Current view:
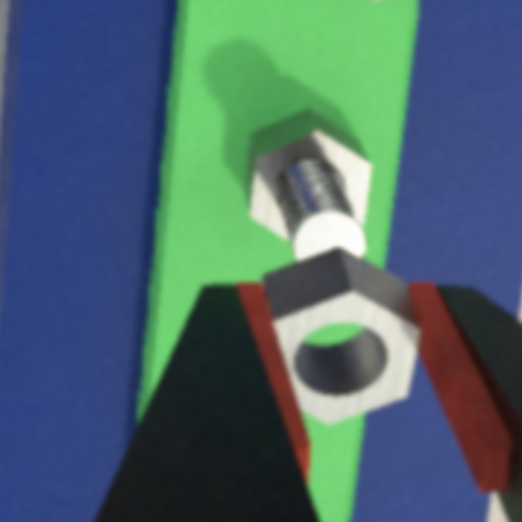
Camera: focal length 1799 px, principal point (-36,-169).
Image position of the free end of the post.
(329,245)
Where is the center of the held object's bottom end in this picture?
(326,308)
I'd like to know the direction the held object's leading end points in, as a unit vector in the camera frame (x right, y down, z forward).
[0.01, -0.42, 0.91]
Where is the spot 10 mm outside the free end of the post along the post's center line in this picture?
(345,292)
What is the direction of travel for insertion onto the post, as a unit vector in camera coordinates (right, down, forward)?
[0.03, -0.26, 0.97]
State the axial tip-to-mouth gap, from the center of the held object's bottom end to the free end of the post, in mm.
27.9 mm
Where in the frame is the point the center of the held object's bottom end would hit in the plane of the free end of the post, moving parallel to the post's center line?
(283,172)
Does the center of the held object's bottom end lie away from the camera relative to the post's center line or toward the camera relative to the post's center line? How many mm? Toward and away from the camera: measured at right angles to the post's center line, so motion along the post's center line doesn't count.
Toward, 9.6 mm
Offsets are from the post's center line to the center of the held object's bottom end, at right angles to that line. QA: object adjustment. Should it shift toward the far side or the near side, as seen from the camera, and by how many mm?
Far side, 9.6 mm
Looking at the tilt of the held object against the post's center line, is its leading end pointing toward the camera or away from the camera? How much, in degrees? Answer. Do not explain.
Toward, 10°
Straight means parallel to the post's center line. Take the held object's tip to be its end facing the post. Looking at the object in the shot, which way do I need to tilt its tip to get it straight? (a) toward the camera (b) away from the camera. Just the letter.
b
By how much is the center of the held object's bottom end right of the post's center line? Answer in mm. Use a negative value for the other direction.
-2.2
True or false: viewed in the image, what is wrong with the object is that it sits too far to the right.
False
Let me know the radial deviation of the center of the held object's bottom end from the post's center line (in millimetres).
9.8 mm
